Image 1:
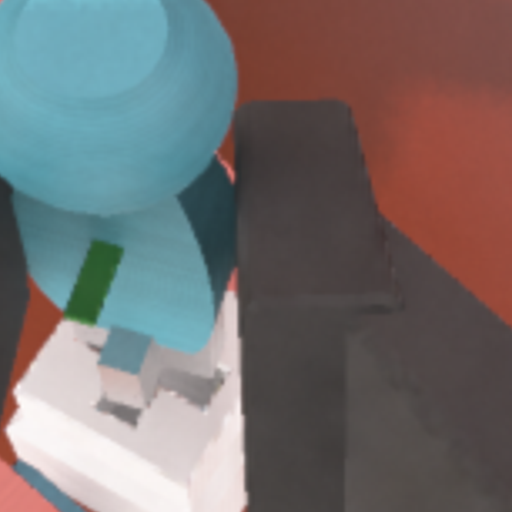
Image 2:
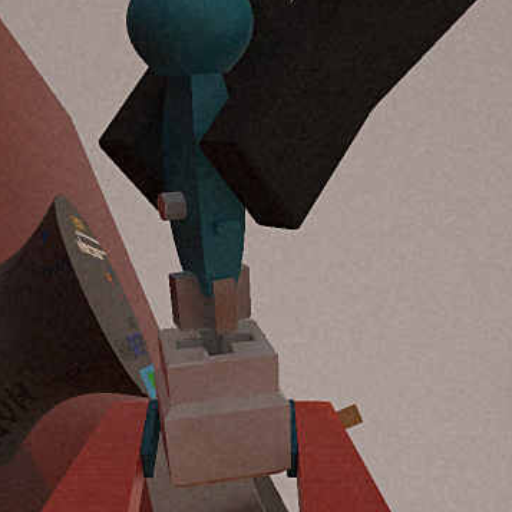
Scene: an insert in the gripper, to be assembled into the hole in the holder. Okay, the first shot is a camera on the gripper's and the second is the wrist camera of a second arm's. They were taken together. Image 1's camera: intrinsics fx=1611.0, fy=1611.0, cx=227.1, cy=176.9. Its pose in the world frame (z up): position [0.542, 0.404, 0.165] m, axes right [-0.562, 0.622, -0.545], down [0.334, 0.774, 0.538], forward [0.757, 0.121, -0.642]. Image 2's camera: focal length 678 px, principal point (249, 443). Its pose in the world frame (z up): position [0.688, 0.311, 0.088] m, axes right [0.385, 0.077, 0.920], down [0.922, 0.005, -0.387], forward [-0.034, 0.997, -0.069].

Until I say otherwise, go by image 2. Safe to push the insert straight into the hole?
Not yet. Roll the insert 13° clockwise, as seen from its tail end. Then slide it straight in.

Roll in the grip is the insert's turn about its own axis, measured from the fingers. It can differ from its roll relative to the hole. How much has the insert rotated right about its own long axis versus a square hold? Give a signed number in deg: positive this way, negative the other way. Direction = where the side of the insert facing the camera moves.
-19

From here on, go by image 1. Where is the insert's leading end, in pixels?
(151, 342)

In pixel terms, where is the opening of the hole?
(152, 354)

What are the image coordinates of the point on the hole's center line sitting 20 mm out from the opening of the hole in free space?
(134, 263)

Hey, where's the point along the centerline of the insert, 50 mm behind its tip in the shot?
(92, 40)

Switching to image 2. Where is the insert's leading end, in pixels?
(212, 322)

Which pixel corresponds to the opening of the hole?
(214, 340)

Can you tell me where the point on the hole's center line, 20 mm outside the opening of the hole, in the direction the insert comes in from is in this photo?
(205, 223)

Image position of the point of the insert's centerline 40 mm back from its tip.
(192, 59)

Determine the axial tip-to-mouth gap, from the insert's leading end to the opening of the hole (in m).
0.0033 m

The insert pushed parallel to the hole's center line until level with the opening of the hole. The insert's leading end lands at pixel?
(214, 339)

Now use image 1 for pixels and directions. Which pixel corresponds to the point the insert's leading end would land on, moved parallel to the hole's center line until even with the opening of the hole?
(153, 355)

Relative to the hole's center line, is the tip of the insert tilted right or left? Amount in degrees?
0°
